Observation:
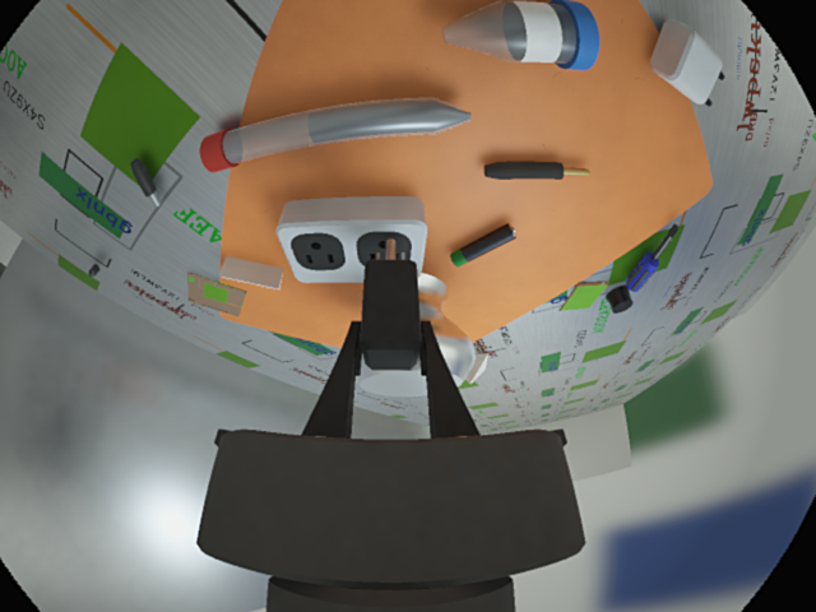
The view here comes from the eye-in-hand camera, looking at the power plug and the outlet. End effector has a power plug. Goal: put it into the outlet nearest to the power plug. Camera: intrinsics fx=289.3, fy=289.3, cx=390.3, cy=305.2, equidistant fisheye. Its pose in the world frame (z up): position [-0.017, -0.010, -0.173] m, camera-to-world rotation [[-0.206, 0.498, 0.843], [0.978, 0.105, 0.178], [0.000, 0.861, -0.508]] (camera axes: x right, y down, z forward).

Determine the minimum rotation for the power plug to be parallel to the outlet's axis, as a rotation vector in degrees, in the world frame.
[0, 0, 0]

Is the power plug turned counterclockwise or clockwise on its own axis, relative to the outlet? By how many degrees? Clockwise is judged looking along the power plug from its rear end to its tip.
0°

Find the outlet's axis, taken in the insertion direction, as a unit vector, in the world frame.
[0.00, 0.00, -1.00]

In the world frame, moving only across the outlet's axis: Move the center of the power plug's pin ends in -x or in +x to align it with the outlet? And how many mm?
+x, 10.6 mm

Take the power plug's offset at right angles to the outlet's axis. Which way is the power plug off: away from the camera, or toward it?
toward

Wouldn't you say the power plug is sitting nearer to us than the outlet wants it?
Yes

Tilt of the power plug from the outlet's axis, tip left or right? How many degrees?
0°

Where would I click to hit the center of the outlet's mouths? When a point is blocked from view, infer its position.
(384, 252)

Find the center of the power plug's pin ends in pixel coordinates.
(390, 249)

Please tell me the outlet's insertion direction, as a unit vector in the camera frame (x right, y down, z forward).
[0.00, -0.86, 0.51]

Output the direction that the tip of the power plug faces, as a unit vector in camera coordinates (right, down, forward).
[0.00, -0.86, 0.51]

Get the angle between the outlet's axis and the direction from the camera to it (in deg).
49°

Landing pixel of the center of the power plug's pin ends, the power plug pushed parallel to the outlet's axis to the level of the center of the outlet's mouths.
(390, 239)

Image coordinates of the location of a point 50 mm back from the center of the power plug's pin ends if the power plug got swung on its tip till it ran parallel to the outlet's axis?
(390, 341)
